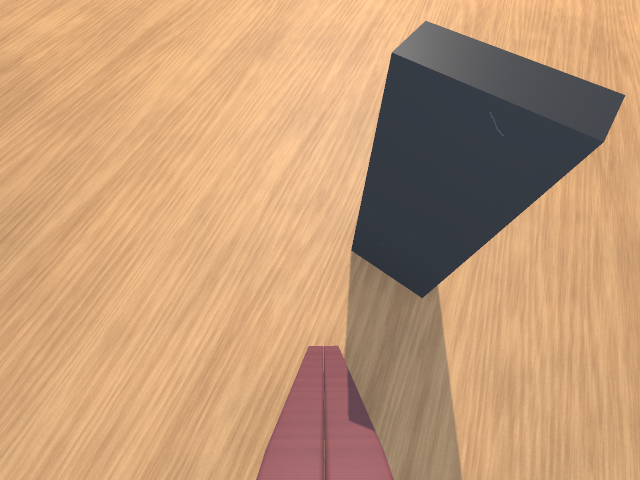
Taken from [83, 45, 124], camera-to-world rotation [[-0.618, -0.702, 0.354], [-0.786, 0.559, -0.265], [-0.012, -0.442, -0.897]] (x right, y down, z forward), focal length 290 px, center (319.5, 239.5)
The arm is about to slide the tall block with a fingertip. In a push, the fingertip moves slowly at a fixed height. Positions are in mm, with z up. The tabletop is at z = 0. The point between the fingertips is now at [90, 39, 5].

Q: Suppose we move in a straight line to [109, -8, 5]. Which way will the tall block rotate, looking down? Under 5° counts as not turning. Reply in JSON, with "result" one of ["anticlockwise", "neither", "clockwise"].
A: {"result": "clockwise"}
